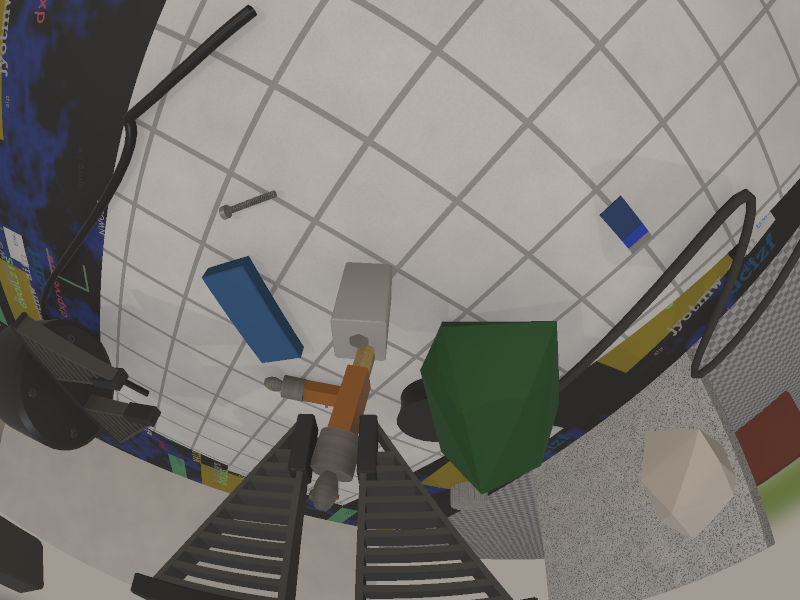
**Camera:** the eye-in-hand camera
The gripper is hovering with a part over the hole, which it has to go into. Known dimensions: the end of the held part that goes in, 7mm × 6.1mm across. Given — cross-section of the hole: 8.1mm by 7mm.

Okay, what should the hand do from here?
Tilt the part's rear end 7 deg right and 7 deg closer to the camera, pivoting on its tip. Roll it 2 deg clockwise, as seen from its rear end. Move the part 3.6 mm left and 1.7 mm farther from the camera. Then push it straight in.
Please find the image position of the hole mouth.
(359, 341)
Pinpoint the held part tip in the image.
(368, 348)
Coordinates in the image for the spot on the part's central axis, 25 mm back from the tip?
(349, 409)
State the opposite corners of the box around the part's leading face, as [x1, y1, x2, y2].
[362, 344, 373, 352]
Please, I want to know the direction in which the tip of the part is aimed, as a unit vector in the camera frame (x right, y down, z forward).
[0.18, -0.70, 0.69]
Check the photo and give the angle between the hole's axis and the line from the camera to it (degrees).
47
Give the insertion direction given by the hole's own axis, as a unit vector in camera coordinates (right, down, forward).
[0.04, -0.65, 0.76]
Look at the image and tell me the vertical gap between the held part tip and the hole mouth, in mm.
4.2
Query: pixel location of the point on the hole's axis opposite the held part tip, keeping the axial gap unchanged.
(357, 349)
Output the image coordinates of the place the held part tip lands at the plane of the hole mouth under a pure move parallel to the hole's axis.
(369, 339)
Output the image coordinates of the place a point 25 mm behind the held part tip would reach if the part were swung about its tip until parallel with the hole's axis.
(360, 407)
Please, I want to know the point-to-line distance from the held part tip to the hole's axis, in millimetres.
3.9
